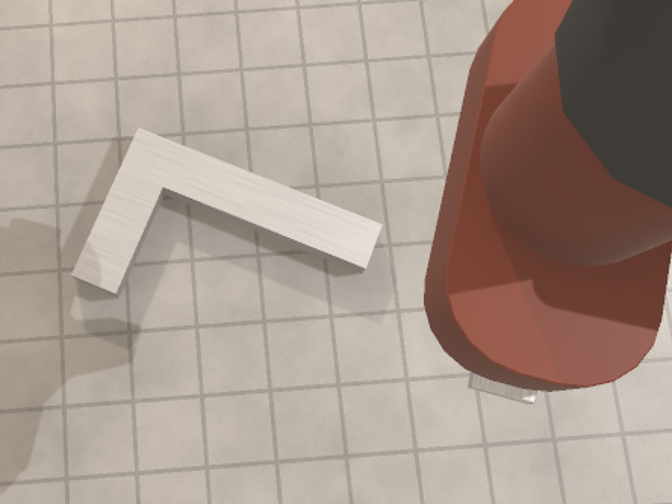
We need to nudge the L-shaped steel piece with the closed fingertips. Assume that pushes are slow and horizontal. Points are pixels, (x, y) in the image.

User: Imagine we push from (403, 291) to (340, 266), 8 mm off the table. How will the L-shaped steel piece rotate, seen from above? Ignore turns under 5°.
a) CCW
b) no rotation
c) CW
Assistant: b
